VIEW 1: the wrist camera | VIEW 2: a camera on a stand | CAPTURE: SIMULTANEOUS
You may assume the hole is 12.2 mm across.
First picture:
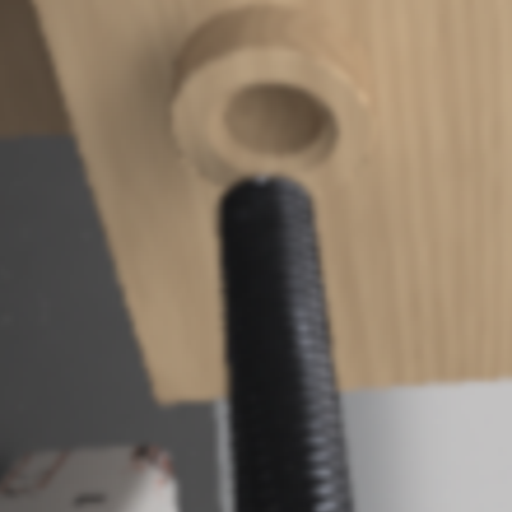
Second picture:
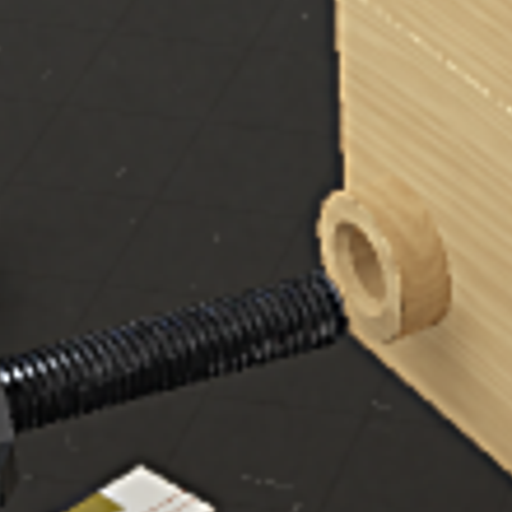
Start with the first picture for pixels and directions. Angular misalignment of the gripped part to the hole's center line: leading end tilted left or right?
left
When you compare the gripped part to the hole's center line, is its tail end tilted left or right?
right
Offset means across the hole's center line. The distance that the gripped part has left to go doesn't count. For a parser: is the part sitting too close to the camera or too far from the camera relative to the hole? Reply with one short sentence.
It is too far from the camera.
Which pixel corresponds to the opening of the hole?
(273, 131)
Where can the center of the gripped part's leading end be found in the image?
(265, 206)
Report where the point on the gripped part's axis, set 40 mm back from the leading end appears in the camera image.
(290, 475)
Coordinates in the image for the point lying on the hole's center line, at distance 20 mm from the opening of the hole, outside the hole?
(268, 246)
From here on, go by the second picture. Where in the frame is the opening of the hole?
(359, 268)
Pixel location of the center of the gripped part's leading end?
(328, 306)
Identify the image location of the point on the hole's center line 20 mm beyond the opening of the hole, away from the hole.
(249, 309)
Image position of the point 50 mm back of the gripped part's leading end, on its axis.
(41, 386)
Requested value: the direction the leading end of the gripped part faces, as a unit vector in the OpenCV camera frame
[0.82, -0.19, 0.54]
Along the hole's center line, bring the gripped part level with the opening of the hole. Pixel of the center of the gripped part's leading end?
(375, 289)
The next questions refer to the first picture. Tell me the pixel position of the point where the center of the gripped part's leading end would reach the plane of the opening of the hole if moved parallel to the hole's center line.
(267, 159)
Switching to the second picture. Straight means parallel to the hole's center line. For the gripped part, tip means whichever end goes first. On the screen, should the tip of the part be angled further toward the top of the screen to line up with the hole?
Yes
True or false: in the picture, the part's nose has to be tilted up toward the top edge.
True
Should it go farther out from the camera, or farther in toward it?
Farther out from the camera, 3.0 mm.
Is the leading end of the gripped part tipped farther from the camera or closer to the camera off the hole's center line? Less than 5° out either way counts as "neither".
neither
